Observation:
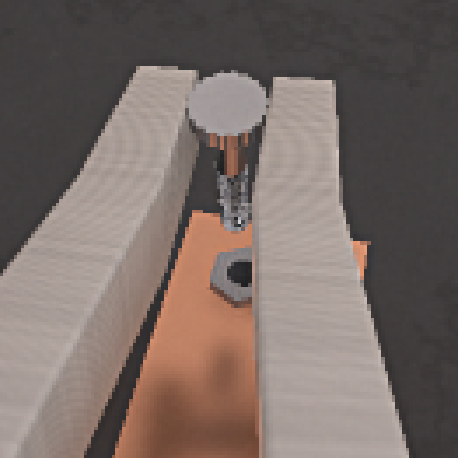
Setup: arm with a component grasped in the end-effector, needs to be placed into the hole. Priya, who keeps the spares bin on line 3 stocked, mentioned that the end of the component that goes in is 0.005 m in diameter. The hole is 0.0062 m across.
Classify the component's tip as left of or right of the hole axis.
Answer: Left
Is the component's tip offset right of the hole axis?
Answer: No
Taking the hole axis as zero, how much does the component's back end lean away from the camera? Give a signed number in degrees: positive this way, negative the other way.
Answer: -9.0
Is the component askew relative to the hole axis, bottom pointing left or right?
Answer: Right
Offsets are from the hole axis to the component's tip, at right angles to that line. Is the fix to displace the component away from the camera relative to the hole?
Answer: Yes
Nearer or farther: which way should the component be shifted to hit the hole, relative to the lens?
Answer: Farther
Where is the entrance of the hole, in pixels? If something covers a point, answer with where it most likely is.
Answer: (243, 272)
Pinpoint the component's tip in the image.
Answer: (235, 220)
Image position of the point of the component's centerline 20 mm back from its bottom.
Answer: (230, 152)
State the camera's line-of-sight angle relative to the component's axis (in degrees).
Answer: 32.0°
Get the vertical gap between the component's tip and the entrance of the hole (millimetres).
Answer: 17.8 mm
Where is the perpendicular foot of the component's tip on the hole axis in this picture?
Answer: (248, 209)
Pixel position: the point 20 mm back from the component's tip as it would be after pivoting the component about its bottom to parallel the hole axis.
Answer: (240, 137)
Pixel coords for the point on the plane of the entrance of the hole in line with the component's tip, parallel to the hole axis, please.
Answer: (232, 283)
